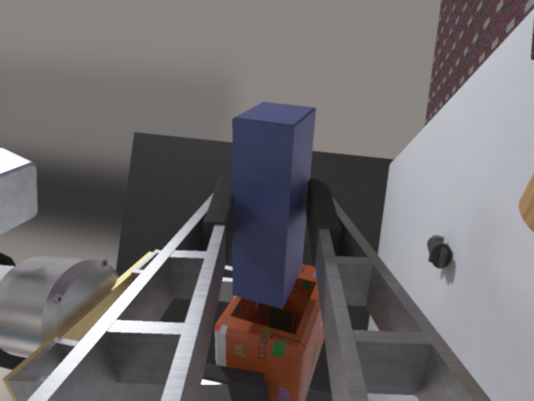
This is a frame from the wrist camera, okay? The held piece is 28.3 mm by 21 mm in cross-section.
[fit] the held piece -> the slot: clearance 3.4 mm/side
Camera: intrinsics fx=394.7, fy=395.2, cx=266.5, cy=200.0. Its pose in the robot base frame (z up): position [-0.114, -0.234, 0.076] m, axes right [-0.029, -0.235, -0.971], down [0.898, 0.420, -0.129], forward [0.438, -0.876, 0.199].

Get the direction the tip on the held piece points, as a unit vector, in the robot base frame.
[1.00, 0.01, 0.01]
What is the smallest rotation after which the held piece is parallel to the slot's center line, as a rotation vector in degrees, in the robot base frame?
[0, 0, 0]
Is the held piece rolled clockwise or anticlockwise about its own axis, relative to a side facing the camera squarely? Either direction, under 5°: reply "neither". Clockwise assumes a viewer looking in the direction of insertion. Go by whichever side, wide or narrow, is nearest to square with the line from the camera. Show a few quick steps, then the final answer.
Across its tip, its midline runs from (247, 276) to (291, 288)
Square to the camera, that would run from (245, 281) to (292, 283)
So it's rolled about 18° clockwise
Answer: Clockwise
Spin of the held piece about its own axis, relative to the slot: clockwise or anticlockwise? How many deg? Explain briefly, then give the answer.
Across its tip, its midline runs from (247, 276) to (291, 288)
Matched to the slot, that would run from (247, 276) to (291, 288)
So it's rolled about 0°
Answer: 0°
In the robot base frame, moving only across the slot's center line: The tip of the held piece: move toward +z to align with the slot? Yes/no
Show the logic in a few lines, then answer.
Move to the right ≈ 3.3 mm, along [0.00, -0.19, -0.98]
Move away from the viewer ≈ 0.3 mm, along [0.00, -0.98, 0.19]
z: 3.3 × -0.98 + 0.3 × 0.19 = -3.2 mm
Answer: No
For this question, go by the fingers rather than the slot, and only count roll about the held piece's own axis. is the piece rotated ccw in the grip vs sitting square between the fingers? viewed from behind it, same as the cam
no
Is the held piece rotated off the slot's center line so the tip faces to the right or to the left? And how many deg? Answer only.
0°
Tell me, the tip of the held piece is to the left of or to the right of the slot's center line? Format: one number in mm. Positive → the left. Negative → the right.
+3.3
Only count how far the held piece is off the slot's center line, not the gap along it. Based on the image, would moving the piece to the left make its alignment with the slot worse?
Yes
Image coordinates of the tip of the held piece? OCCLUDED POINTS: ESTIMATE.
(268, 282)
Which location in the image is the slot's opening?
(275, 298)
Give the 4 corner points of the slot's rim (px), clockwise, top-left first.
(260, 268), (316, 282), (295, 334), (229, 316)
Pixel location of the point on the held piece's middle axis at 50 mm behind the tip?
(274, 172)
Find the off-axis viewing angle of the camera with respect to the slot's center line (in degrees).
50°
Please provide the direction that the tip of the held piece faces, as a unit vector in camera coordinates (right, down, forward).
[-0.04, 0.90, 0.44]
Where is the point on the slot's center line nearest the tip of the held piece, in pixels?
(276, 282)
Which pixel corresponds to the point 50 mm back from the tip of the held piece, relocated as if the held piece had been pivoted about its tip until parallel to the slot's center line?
(273, 172)
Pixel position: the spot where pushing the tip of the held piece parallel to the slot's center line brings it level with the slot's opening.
(268, 298)
